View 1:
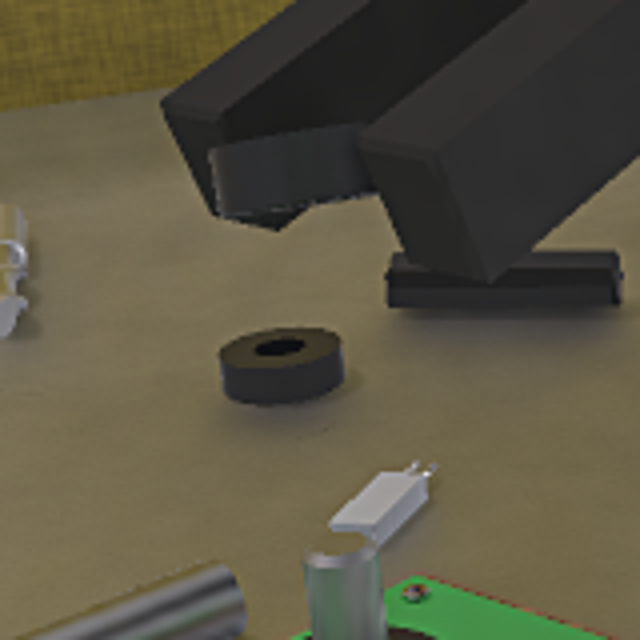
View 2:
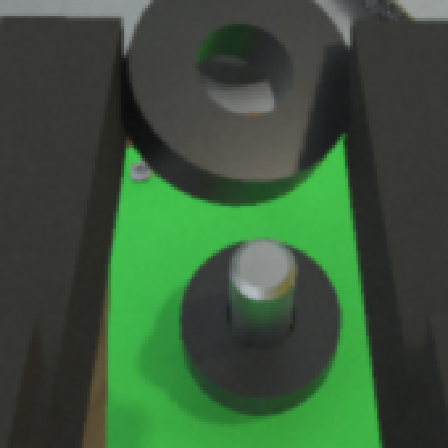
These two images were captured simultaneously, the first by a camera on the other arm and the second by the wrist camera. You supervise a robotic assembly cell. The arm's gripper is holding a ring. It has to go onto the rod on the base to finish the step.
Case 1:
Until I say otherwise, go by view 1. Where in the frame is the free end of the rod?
(338,543)

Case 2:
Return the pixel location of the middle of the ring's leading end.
(328,201)

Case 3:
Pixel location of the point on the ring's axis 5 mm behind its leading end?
(322,157)

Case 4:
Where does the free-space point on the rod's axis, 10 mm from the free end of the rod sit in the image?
(329,466)

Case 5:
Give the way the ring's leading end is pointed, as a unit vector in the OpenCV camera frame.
[0.15, 0.99, 0.08]

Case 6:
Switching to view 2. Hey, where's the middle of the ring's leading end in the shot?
(228,98)

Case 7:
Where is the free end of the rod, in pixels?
(263,264)

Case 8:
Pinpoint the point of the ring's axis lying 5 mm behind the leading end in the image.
(239,79)

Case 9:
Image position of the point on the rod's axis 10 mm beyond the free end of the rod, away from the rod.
(265,231)

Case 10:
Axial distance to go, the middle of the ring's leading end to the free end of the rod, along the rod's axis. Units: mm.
43.2 mm

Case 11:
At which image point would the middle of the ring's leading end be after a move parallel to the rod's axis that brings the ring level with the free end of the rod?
(227,270)

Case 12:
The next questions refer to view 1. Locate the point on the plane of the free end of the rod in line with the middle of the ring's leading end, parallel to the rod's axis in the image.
(370,551)

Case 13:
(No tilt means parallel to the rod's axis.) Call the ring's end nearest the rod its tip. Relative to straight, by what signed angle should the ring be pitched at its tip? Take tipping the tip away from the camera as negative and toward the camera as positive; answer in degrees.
-16°

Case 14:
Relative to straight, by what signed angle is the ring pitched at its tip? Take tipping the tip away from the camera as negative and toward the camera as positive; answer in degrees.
+16°

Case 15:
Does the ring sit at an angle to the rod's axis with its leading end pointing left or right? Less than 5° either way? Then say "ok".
ok

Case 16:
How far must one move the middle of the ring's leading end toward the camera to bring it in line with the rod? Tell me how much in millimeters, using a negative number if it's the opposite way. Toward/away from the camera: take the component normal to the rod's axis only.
-3.6

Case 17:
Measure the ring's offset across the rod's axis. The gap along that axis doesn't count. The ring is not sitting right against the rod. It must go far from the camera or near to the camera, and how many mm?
Far from the camera, by 3.6 mm.

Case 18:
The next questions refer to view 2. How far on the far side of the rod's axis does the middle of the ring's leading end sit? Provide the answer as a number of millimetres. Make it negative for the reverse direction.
-0.9

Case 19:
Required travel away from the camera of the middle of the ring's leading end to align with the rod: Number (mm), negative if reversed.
0.9
